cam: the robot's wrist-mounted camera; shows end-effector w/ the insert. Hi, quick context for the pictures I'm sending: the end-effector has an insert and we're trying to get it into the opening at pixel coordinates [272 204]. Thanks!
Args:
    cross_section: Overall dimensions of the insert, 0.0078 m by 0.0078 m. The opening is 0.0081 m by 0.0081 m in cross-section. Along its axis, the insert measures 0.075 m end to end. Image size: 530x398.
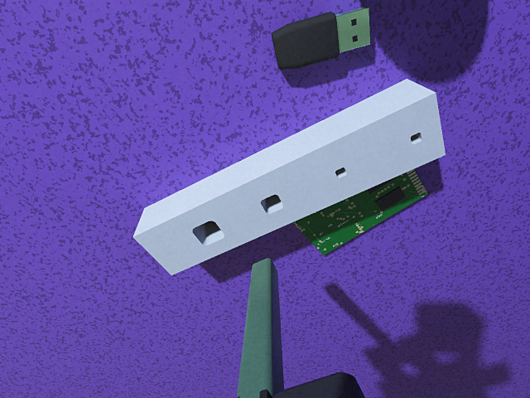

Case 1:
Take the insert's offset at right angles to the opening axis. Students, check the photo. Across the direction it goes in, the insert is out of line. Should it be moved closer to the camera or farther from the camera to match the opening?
Closer

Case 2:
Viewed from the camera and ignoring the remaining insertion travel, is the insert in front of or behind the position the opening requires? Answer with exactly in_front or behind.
behind

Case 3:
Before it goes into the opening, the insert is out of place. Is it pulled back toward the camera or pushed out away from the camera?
Pushed out

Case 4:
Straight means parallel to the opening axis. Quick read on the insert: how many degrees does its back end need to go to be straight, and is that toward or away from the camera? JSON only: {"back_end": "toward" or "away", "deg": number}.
{"back_end": "away", "deg": 20.1}

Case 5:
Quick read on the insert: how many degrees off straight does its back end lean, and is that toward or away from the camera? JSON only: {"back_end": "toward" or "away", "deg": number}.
{"back_end": "toward", "deg": 20.1}

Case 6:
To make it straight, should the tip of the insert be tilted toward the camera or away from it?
The tip should be tilted 20.1° toward the camera.

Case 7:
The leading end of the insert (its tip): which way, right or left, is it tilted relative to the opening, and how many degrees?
Right, 3.4°

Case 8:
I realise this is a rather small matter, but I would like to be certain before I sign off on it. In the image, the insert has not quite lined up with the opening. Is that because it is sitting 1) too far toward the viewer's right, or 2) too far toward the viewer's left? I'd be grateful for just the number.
2

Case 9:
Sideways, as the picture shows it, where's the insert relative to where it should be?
Too far left

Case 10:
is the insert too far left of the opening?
yes
